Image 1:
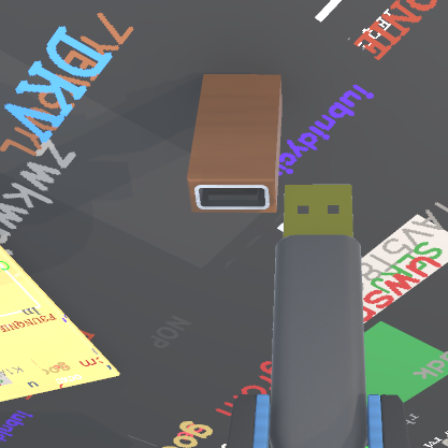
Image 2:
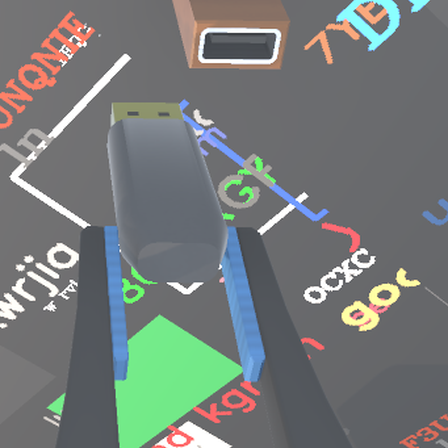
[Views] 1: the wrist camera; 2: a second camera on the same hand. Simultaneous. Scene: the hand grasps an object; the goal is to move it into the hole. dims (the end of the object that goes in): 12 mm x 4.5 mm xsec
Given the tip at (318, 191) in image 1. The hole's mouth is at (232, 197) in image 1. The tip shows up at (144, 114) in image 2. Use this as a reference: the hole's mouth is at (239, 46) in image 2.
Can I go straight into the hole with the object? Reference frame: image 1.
Not yet. Swing the object's tail end 9° towards the camera, pivoting on its tip. Move the object 16.0 mm left and 10.8 mm away from the camera. Then slide it straight in.

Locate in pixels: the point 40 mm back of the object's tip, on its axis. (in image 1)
(318, 401)

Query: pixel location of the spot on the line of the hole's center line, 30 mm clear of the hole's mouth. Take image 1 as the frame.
(219, 322)

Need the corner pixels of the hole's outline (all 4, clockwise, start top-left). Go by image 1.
(198, 187), (264, 187), (265, 206), (200, 206)

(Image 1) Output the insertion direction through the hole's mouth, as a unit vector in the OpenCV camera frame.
[-0.01, -0.70, 0.72]

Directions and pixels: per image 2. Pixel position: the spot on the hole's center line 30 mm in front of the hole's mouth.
(270, 134)

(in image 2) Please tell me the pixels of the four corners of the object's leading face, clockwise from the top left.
(111, 101), (179, 102), (177, 126), (110, 125)

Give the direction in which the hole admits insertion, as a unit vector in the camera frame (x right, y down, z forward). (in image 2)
[0.01, -0.64, 0.77]

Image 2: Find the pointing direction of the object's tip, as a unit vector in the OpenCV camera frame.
[0.01, -0.52, 0.86]

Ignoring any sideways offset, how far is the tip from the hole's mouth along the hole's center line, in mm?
7.8 mm

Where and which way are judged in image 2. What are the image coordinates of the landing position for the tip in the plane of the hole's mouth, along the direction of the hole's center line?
(141, 92)

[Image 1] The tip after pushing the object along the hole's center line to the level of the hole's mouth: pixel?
(318, 161)

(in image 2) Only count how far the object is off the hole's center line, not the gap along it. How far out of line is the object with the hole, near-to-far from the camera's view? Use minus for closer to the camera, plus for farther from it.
+3.7 mm

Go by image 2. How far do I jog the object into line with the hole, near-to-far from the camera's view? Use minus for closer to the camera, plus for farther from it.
-3.7 mm
